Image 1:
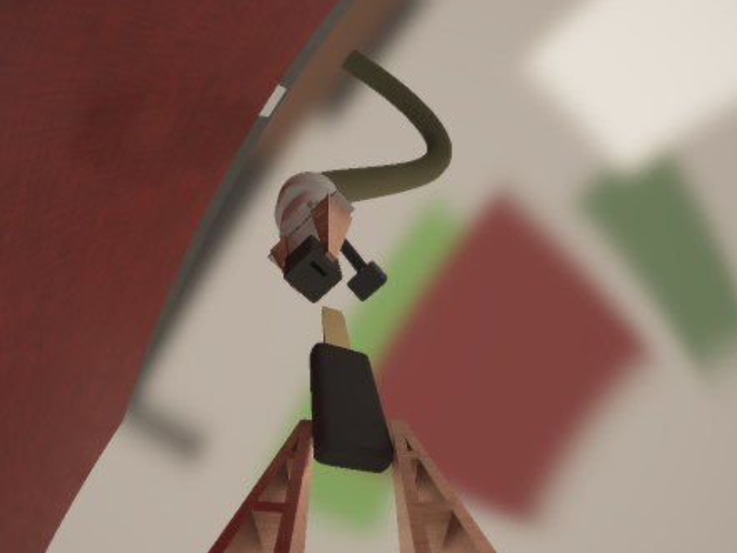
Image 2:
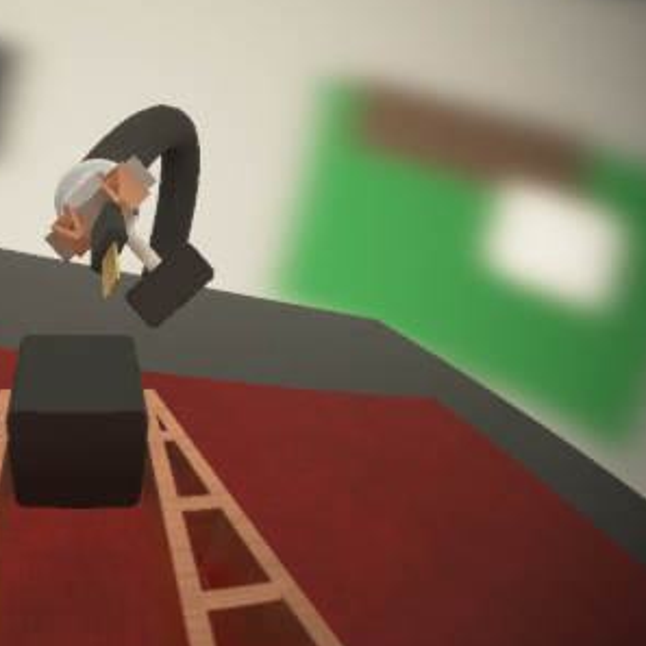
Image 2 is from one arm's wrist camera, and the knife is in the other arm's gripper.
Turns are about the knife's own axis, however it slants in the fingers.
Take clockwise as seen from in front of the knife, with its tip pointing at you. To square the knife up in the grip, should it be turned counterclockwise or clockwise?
Clockwise
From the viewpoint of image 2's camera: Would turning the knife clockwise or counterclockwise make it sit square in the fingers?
Clockwise
